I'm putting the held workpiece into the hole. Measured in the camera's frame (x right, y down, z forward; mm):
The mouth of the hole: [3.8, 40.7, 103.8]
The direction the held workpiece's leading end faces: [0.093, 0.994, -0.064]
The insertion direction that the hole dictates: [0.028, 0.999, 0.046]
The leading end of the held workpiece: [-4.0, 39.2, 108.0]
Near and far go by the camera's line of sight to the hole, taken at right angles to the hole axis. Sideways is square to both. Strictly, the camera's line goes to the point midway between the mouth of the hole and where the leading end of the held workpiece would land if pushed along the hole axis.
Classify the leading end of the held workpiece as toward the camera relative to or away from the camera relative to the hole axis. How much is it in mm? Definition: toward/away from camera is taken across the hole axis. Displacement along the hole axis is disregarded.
away, 4 mm
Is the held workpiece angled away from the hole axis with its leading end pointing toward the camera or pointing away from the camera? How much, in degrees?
toward, 6°
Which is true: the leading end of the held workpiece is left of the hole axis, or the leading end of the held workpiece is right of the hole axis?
left
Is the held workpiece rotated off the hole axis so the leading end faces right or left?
right
